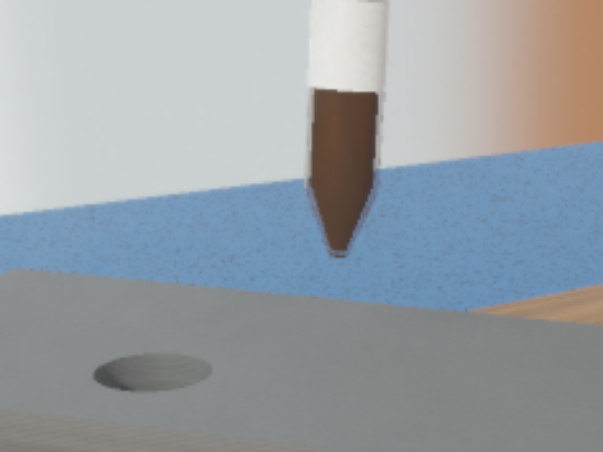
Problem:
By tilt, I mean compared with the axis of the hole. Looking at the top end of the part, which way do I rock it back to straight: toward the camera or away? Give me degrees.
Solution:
Toward the camera, 5°

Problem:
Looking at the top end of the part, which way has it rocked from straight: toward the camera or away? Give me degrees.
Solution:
Away from the camera, 5°

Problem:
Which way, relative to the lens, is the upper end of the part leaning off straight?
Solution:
Away from the lens

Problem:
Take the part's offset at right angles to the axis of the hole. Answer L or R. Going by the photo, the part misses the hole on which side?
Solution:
R

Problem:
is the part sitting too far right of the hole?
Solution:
yes

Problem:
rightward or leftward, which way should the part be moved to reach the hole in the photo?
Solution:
leftward

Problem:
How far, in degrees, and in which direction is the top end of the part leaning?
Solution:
4° to the right

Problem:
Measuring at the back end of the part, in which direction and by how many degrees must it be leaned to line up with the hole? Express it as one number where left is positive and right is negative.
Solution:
+4°

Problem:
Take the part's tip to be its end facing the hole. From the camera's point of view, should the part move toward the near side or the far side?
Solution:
Toward the near side.
